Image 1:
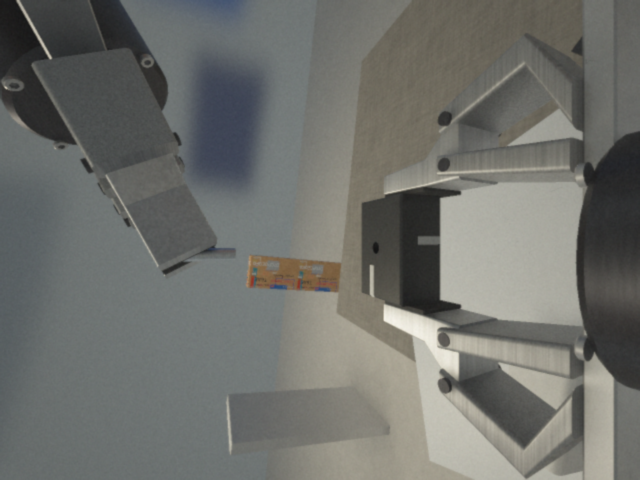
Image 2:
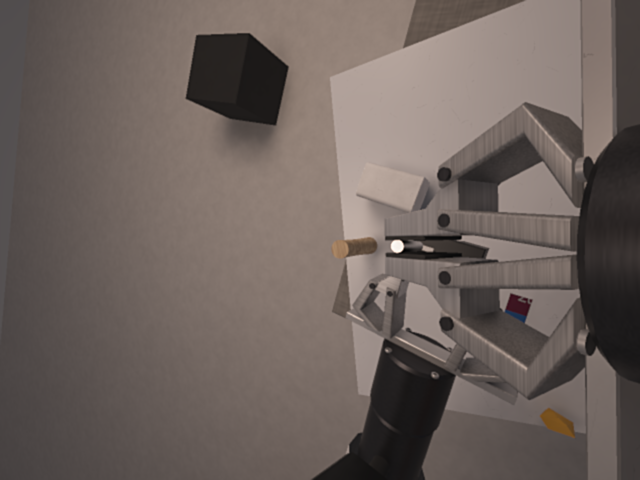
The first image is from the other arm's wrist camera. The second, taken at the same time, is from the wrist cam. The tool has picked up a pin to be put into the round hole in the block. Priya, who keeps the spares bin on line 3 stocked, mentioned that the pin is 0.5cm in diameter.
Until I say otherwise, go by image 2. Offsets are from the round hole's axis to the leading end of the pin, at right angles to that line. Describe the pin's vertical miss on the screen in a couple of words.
Too far up
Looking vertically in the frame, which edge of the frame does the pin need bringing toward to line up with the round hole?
The bottom edge
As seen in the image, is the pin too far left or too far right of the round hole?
Too far right
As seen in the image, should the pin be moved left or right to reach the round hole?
Left
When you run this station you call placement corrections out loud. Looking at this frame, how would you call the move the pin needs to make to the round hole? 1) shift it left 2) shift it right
1
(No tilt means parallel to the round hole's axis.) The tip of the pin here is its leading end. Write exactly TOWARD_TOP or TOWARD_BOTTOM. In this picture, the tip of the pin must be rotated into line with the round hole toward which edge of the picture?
TOWARD_TOP
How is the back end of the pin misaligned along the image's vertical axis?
Tilted up
